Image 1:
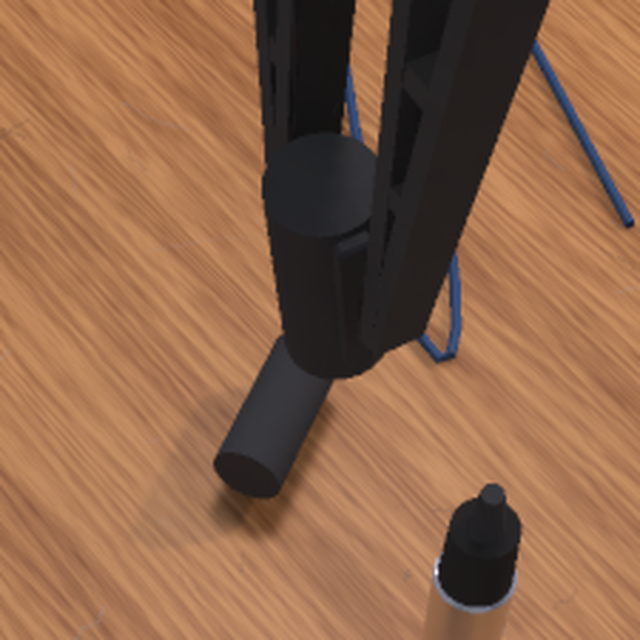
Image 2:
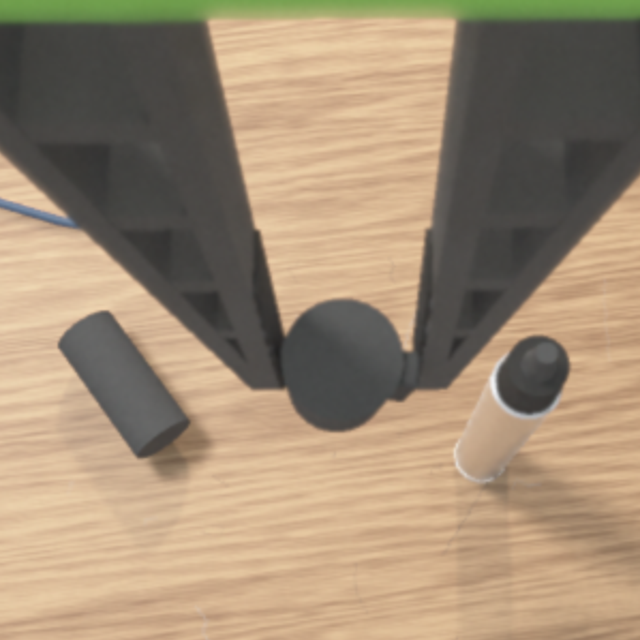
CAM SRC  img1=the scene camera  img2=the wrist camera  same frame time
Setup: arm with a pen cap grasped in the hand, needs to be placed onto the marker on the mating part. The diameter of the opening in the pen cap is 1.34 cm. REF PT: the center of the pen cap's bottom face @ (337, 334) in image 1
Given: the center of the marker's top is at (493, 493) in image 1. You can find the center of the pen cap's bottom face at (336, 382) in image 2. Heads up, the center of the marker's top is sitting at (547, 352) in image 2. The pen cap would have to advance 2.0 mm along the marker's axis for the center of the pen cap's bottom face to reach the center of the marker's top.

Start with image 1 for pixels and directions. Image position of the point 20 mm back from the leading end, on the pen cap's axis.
(329, 253)

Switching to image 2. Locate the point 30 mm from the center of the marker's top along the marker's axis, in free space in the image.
(580, 300)

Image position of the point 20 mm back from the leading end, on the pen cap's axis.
(339, 370)

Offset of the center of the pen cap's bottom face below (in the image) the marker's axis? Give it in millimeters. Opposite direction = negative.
+5

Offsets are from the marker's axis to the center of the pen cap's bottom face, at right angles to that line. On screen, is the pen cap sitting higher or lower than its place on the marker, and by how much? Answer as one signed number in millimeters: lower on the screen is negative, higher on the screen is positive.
-5 mm

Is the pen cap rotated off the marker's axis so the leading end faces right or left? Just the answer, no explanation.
Left

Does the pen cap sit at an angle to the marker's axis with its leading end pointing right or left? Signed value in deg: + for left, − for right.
+3

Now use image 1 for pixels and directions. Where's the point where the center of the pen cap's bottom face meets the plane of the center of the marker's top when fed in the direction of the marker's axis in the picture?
(337, 342)

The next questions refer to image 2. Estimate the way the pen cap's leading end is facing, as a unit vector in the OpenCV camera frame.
[-0.04, 0.11, 0.99]

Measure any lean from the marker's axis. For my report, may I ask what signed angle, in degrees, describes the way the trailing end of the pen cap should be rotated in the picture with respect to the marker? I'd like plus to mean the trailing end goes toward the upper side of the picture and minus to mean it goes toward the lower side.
+7°

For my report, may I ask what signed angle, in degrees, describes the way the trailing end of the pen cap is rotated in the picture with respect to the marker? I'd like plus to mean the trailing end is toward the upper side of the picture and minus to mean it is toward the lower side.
-7°

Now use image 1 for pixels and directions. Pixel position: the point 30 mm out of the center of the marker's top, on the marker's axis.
(521, 363)

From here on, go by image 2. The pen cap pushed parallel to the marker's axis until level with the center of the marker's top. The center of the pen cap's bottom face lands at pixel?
(337, 385)

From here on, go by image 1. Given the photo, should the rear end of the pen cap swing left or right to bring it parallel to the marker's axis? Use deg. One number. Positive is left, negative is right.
-4

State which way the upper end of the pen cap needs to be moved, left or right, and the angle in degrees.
Right, 4 degrees
